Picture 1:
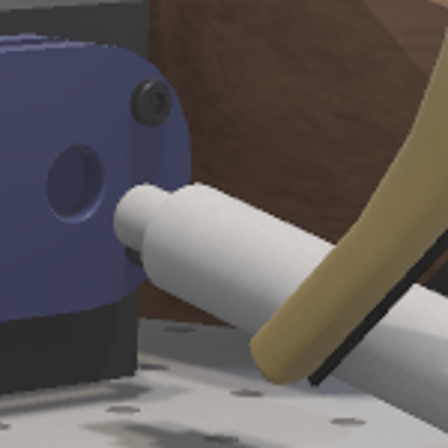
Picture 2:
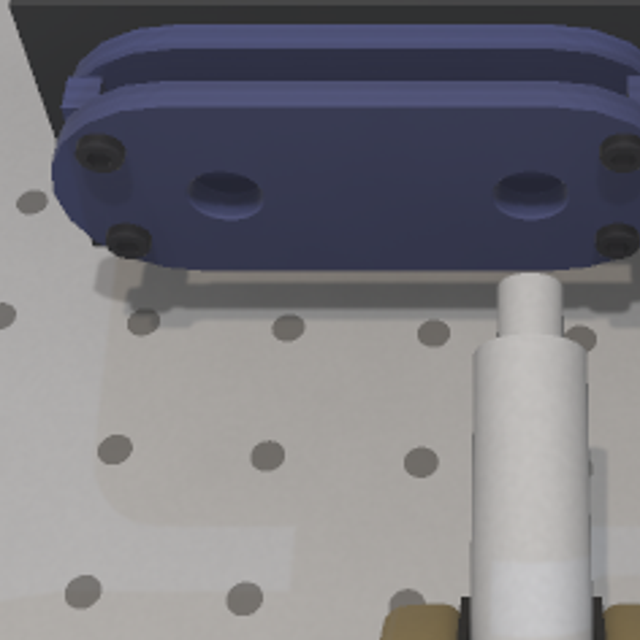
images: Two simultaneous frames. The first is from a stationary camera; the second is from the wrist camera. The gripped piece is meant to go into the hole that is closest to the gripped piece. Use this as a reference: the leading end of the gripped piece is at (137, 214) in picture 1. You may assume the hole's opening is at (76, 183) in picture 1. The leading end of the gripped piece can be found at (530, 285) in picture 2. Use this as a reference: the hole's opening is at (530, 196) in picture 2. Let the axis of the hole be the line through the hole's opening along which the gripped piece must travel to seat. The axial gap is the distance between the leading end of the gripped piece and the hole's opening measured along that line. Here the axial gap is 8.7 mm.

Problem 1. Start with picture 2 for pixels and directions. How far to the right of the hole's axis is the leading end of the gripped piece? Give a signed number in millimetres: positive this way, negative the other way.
-0.1
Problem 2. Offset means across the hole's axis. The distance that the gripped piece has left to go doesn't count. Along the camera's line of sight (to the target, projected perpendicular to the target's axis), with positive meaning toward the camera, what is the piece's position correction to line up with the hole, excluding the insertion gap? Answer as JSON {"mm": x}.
{"mm": 1.6}
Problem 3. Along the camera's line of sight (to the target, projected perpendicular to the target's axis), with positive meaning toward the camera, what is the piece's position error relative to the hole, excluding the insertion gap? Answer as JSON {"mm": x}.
{"mm": -1.6}
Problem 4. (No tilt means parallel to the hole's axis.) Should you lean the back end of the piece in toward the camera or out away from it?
toward
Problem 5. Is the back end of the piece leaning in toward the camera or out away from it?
away
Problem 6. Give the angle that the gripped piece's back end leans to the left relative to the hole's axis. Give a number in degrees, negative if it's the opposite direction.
0
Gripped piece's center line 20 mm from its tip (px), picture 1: (288, 288)
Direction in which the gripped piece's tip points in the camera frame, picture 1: [-0.57, -0.41, 0.72]
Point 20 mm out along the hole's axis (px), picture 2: (530, 388)
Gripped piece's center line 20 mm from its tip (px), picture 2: (530, 508)
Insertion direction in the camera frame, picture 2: [0.00, -0.80, 0.60]
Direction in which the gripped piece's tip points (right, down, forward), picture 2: [0.00, -0.89, 0.45]
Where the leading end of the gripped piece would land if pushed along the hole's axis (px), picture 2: (530, 207)
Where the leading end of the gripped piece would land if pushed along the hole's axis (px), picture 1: (75, 201)
